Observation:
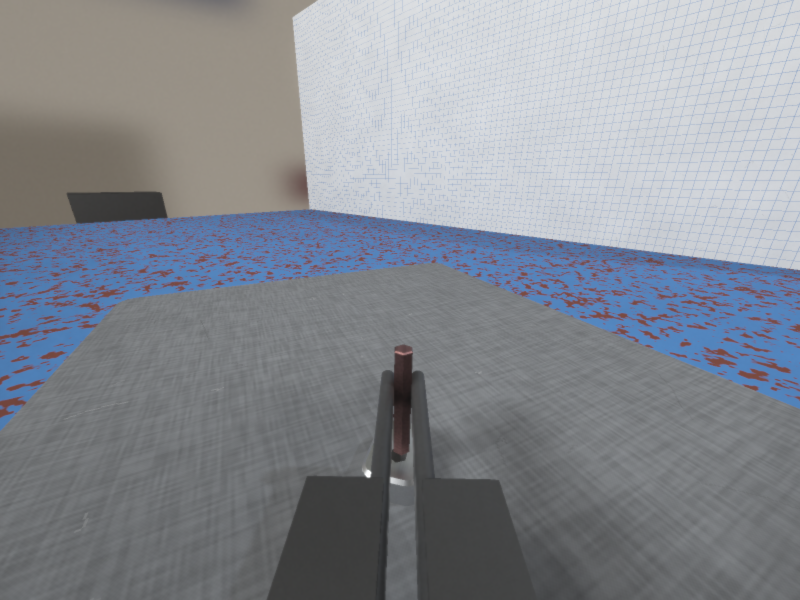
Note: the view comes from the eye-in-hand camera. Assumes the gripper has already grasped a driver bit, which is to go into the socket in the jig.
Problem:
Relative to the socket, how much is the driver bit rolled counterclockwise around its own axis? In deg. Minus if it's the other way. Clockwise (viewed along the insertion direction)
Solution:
13.5

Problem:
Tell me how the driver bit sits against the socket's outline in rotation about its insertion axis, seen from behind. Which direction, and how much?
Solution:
Counterclockwise, 13.5 degrees

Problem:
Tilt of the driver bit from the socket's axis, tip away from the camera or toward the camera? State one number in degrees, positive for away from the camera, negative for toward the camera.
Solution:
-0.1

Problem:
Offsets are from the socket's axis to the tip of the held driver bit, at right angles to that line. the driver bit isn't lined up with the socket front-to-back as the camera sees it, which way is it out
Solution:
forward, toward the camera

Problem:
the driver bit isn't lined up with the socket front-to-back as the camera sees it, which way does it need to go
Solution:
back, away from the camera
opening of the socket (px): (398, 454)
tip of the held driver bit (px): (401, 448)
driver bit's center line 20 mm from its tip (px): (402, 395)
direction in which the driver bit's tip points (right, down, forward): [-0.02, 0.94, 0.35]
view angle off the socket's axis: 43.4 deg
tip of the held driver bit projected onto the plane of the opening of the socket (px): (401, 459)
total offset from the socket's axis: 2.2 mm
